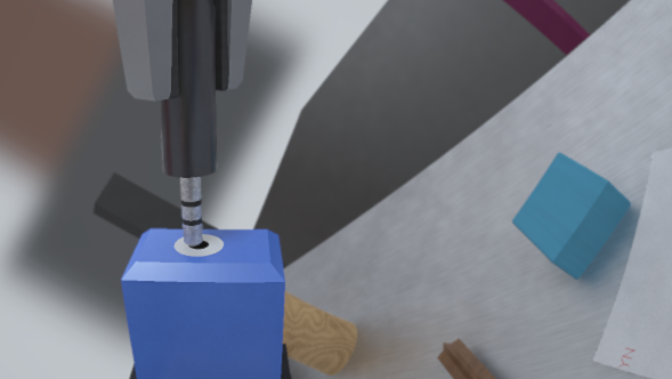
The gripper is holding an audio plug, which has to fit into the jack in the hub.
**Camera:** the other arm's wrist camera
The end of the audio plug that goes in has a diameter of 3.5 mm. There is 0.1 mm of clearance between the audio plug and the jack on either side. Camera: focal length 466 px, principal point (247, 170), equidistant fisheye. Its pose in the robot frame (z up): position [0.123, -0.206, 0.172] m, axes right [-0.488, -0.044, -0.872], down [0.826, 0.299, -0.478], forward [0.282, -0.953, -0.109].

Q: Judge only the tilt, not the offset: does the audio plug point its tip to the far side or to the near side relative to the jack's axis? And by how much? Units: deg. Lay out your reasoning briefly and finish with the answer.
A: If it were straight, the audio plug would be seen about 64° from end-on
It's seen about 64° from end-on
Its back end leans 64 - 64 = 0°
=> 0°

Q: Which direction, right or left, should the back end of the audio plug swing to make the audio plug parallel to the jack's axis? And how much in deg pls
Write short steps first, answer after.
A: Tip at (193, 242)
30 mm back along its center line: (187, 75)
If it were straight, that would be at (187, 75)
The difference has a component of 0.0 px left
At about 6.11 px/mm, that's 0.0 / 6.11 = 0.0 mm
Its back end leans asin(0.0 / 30) = 0° that way
=> 0°

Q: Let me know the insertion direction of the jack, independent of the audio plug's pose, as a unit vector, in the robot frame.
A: [0.87, 0.00, -0.49]

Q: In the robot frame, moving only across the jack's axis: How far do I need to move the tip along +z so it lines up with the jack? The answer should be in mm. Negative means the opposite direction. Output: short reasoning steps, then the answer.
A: Move right ≈ 1.0 mm, along [-0.48, -0.17, -0.86]
Move to the far side ≈ 0.7 mm, along [0.08, -0.99, 0.15]
z: 1.0 × -0.86 + 0.7 × 0.15 = -0.8 mm
=> -0.8

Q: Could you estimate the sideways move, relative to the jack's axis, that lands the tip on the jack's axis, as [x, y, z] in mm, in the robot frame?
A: [-0.4, -0.8, -0.7]

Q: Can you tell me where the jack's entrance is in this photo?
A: (198, 244)

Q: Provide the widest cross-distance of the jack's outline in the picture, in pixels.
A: 20

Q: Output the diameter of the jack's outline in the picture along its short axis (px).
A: 9

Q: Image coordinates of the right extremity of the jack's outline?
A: (209, 244)

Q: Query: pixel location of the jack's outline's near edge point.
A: (199, 249)

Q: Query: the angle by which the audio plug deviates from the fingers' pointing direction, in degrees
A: 0

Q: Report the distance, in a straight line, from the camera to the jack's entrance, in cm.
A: 8.6 cm

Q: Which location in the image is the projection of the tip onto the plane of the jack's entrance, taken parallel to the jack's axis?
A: (193, 246)

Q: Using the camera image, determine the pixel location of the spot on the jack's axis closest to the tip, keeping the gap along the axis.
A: (198, 241)

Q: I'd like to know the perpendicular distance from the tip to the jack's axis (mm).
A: 1.2
